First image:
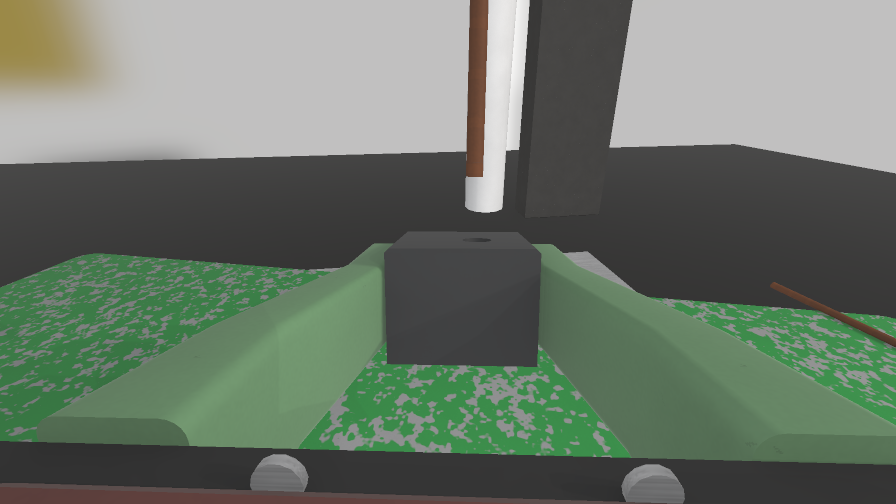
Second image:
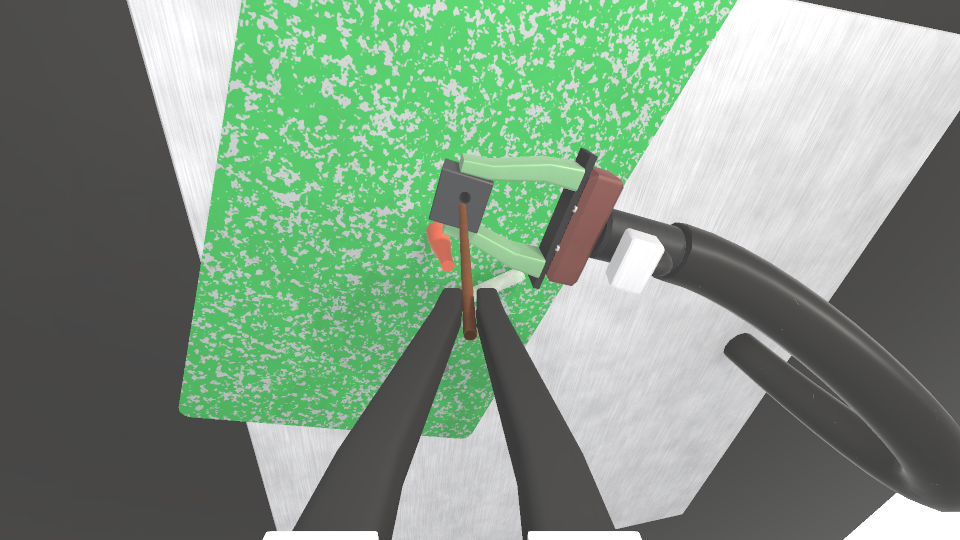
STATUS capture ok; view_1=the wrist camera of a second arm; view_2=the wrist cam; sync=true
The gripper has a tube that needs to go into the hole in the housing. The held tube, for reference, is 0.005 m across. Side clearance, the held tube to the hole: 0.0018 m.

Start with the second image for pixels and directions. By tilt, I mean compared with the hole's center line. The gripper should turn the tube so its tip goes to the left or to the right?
So the tip goes to the right.
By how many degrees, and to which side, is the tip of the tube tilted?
3° to the left
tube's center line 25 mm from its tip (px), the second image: [463, 220]
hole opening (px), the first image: [476, 240]
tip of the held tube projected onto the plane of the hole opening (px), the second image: [463, 198]
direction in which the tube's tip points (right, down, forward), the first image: [-0.01, 0.98, 0.21]
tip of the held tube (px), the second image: [462, 206]
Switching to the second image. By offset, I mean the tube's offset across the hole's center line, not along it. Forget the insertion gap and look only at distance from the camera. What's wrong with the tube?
Too far from the camera.
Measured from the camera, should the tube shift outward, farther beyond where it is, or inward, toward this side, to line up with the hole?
Inward
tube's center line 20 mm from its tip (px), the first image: [476, 103]
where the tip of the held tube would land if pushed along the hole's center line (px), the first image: [473, 239]
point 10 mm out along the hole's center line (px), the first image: [477, 205]
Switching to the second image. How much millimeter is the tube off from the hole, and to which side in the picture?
1.1 mm to the left
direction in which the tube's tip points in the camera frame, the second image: [-0.06, -0.47, 0.88]
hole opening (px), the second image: [464, 197]
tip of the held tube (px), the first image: [474, 176]
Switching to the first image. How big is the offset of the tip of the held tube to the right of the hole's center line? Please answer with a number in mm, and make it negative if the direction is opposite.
-0.9
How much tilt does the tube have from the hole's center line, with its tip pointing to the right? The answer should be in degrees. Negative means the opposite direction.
-1
